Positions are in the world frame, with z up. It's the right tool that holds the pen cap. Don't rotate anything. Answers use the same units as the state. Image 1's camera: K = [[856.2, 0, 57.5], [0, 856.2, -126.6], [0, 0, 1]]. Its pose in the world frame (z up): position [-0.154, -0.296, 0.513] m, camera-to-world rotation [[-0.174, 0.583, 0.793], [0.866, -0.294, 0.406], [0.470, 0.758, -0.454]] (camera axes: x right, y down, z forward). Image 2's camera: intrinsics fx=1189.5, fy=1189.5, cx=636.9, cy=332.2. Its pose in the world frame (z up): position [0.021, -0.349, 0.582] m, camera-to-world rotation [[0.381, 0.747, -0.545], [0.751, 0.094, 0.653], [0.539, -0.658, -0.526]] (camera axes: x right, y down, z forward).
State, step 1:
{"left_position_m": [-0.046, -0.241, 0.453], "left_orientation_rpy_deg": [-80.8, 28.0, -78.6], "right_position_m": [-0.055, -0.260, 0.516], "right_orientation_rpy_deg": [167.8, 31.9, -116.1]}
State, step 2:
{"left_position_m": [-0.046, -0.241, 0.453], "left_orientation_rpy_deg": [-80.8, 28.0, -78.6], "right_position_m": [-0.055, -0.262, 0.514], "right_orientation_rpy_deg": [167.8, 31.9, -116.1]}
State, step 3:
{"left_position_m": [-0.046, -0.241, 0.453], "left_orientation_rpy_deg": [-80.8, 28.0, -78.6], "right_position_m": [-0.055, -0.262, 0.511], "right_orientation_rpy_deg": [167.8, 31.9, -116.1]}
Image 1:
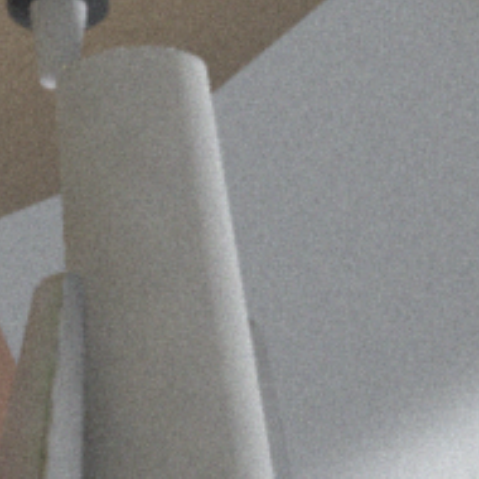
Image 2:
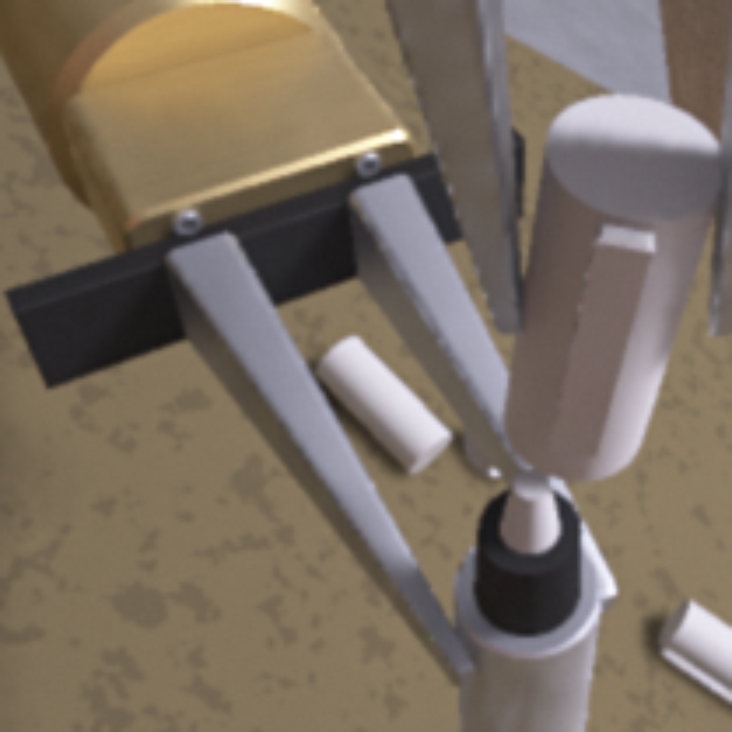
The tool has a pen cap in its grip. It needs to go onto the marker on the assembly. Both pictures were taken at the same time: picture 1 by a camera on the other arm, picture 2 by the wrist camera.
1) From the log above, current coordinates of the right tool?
[-0.055, -0.262, 0.511]

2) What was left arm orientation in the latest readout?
[-80.8, 28.0, -78.6]

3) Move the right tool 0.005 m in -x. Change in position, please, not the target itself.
[-0.005, 0.000, 0.000]
